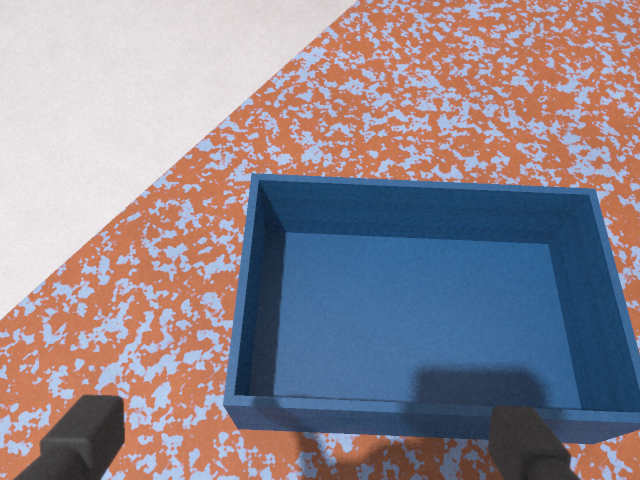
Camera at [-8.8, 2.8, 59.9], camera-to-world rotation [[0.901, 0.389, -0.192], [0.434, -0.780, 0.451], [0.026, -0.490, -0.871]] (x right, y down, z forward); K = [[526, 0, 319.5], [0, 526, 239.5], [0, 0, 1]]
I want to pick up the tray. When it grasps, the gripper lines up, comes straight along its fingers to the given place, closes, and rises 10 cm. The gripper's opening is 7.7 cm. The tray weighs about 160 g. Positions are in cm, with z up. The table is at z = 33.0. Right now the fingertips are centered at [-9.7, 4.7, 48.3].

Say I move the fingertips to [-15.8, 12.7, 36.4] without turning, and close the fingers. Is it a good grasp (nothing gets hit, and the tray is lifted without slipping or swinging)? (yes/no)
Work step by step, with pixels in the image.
Open fingertips: [189, 260] and [344, 264]
Their height above the table: 3.4 cm
Way in: clear.
The fingers overlap it by 2.8 cm from their tips.
Width at the pads: 0.3 cm
Once gripped, the pads press on it head-on.
Weight: about 160 g
Center of mass: [416, 312]
The pads can hold that.
Answer: yes
